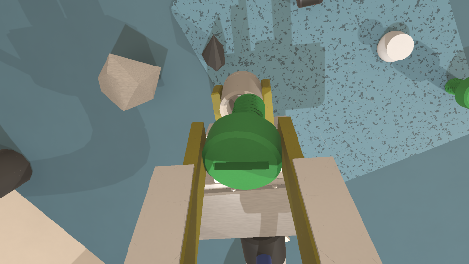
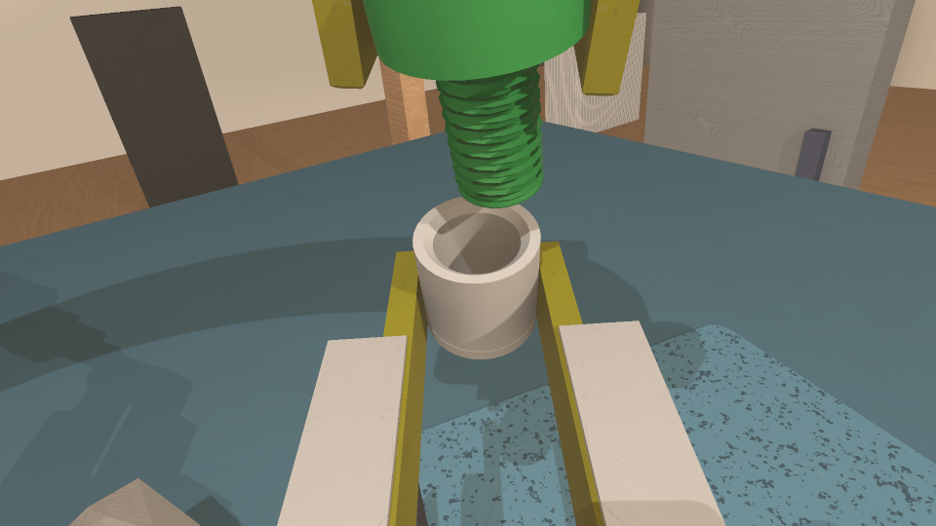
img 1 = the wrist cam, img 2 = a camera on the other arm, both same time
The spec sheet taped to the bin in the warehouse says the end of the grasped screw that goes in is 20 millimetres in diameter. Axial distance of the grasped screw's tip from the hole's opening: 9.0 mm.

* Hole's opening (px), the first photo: (241, 110)
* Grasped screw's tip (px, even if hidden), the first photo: (249, 106)
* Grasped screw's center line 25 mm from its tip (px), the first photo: (245, 131)
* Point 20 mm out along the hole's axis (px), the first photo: (240, 128)
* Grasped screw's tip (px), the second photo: (500, 182)
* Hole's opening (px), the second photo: (476, 235)
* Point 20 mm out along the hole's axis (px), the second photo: (471, 163)
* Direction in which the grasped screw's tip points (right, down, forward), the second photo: [0.14, 0.68, 0.72]
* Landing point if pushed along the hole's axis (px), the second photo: (500, 212)
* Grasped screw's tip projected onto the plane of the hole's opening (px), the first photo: (249, 99)
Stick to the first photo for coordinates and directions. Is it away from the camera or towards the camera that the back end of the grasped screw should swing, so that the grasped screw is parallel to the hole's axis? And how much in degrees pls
Towards, 1°
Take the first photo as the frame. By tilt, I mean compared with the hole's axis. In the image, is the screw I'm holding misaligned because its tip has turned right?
Yes
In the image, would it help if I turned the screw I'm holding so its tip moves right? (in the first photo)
No
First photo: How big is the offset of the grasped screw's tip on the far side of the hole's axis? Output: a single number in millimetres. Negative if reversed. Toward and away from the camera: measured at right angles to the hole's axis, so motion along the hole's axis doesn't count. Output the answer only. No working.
-8.3
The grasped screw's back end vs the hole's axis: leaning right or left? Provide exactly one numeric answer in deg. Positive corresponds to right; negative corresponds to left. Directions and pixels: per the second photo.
-5
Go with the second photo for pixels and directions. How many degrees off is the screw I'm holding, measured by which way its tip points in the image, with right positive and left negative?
5°
